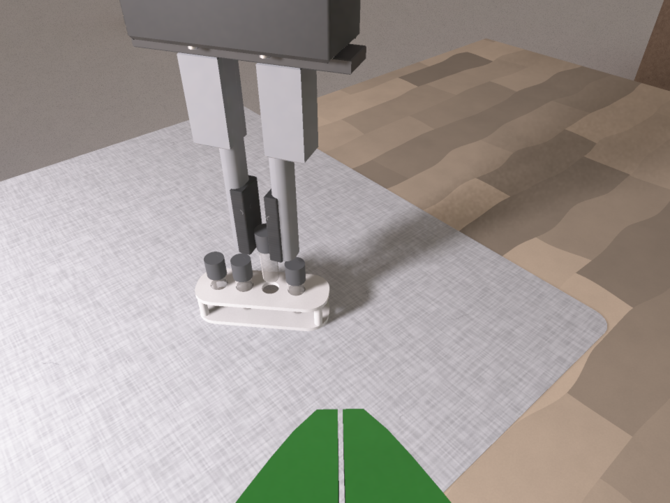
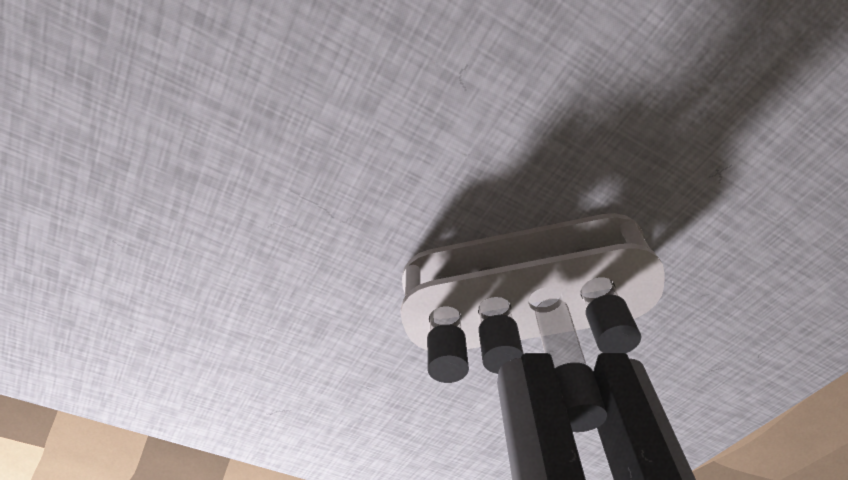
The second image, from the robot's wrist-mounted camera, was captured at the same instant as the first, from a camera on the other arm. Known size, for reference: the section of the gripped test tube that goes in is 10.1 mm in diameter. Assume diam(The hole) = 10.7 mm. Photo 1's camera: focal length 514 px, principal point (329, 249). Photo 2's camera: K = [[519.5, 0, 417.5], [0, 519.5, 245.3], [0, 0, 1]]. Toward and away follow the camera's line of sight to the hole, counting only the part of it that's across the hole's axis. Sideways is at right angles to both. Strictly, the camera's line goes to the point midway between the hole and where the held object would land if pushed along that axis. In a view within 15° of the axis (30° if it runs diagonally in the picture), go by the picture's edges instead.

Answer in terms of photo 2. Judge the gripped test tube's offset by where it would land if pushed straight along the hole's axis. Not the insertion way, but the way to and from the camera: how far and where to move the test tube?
2 mm farther from the camera
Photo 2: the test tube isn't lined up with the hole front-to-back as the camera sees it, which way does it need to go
back, away from the camera
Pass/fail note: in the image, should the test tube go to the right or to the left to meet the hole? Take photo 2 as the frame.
To the left
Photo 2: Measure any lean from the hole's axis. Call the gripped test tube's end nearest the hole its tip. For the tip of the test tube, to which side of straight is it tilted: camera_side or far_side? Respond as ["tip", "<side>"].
["tip", "camera_side"]
